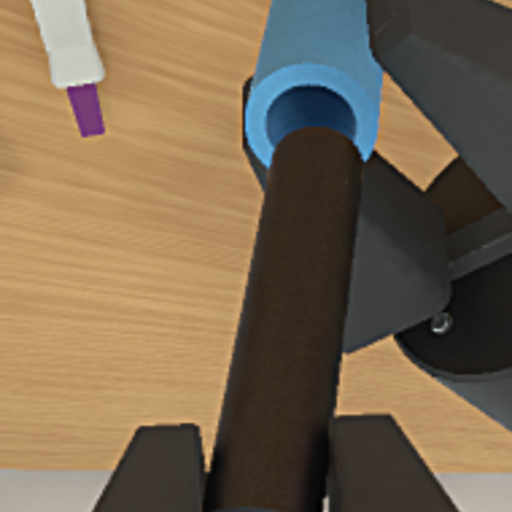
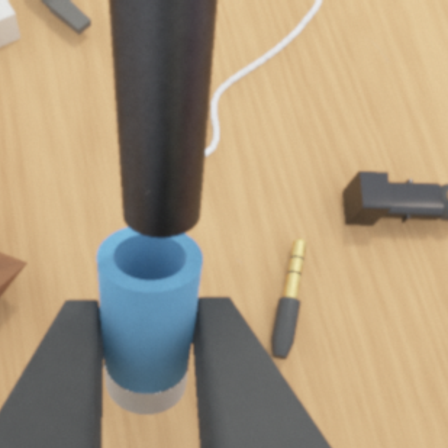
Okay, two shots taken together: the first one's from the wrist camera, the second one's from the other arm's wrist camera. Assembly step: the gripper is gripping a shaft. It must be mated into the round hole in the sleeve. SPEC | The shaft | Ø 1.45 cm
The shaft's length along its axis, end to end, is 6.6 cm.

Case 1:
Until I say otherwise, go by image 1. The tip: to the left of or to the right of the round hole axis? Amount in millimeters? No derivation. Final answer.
2.0 mm right

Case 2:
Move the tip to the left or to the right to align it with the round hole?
left

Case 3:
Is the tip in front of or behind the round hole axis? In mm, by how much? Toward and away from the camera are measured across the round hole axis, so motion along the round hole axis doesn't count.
0.7 mm in front

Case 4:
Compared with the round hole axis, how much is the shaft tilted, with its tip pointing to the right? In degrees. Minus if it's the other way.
0

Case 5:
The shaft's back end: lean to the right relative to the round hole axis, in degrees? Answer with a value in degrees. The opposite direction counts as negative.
0

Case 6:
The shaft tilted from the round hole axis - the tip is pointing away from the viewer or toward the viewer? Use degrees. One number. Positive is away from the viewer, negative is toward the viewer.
-3

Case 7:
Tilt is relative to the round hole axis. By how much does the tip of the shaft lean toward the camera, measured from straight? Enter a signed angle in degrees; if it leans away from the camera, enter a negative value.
3°

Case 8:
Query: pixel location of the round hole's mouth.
(310, 127)

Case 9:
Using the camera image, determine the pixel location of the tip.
(317, 166)

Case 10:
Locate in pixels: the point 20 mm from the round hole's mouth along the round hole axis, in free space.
(297, 207)

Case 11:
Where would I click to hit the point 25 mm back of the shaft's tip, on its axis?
(298, 284)

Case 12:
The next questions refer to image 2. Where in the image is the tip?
(161, 213)

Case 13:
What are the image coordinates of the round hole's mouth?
(149, 255)

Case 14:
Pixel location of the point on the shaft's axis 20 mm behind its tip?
(162, 103)

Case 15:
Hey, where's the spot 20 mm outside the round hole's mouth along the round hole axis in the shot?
(152, 163)

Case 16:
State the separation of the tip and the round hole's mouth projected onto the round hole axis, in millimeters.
10.7

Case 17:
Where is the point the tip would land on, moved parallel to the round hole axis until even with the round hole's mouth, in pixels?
(159, 259)

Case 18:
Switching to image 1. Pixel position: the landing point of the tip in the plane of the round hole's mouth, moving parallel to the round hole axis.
(323, 125)

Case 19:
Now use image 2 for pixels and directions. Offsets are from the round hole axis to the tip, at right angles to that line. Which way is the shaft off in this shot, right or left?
It's off to the right.

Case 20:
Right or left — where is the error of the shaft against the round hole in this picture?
Right
